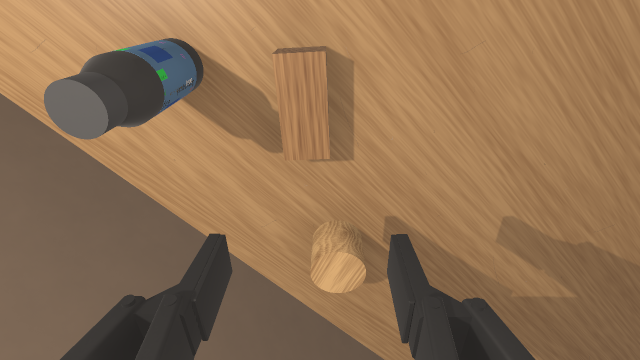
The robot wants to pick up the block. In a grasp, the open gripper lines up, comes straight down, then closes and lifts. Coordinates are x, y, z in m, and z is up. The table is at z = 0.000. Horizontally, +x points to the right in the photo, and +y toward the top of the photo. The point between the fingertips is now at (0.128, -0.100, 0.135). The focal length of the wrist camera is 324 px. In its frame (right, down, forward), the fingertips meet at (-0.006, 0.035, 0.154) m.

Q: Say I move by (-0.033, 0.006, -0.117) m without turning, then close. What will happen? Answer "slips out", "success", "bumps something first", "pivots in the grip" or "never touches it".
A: bumps something first

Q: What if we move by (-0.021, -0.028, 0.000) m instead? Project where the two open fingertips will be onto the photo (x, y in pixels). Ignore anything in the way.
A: (196, 293) and (342, 294)

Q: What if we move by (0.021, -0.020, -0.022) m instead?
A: (281, 254) and (417, 254)

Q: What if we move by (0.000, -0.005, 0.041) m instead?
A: (201, 335) and (404, 338)

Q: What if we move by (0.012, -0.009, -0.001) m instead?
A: (257, 265) and (411, 266)

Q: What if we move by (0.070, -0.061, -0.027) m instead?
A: (361, 298) and (482, 299)

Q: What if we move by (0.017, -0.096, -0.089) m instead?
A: (292, 267) and (380, 268)

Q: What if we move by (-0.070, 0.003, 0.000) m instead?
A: (84, 246) and (241, 246)
